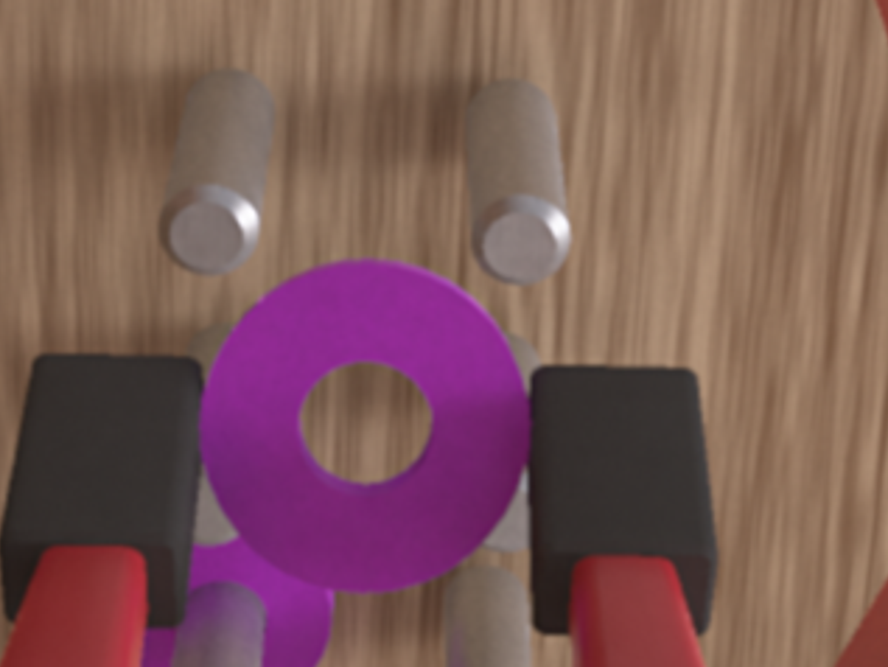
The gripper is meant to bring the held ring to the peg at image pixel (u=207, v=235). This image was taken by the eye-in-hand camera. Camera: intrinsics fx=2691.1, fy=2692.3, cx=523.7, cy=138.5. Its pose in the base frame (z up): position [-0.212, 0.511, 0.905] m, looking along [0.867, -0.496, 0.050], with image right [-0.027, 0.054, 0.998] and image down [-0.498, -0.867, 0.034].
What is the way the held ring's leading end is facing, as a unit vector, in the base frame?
[0.88, -0.48, -0.01]

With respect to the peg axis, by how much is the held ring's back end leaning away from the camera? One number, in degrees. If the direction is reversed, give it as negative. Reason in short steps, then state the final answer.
Leading end at (365, 417)
10 mm back along its center line: (365, 438)
If it were straight, that would be at (362, 494)
The difference has a component of 50.9 px closer to the camera
At about 14.24 px/mm, that's 50.9 / 14.24 = 3.6 mm
Its back end leans asin(3.6 / 10) = 21° that way, so its leading end points farther from the camera
=> -21

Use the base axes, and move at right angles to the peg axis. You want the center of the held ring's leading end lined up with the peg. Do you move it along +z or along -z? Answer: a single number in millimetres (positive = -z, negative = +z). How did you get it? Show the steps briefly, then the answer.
Move right ≈ -12.9 mm, along [-0.01, -0.09, 1.00]
Move farther from the camera ≈ 8.0 mm, along [-0.13, -0.99, -0.09]
z: -12.9 × 1.0 + 8.0 × -0.09 = -13.6 mm
=> 13.6

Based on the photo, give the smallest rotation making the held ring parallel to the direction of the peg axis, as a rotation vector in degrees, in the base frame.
[0, 0, 21]

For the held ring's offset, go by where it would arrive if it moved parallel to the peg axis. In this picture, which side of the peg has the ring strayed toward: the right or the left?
It has strayed toward the right.

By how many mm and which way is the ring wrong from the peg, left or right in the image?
12.9 mm right

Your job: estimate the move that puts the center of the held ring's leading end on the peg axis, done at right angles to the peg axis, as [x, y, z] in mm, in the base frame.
[-0.9, -6.8, -13.5]

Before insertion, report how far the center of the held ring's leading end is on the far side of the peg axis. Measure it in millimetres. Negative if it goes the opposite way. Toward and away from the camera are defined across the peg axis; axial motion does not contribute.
-8.0

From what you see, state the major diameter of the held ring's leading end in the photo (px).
321

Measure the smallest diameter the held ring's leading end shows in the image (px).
316

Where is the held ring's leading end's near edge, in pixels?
(385, 259)

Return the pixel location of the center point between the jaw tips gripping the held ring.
(366, 402)

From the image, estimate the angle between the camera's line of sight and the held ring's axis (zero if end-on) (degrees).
7

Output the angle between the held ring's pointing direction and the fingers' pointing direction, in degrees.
35

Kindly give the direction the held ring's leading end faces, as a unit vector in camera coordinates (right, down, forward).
[-0.06, -0.02, 1.00]

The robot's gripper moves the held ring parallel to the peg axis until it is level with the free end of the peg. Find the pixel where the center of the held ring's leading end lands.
(376, 163)

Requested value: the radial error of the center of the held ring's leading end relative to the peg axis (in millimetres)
15.2
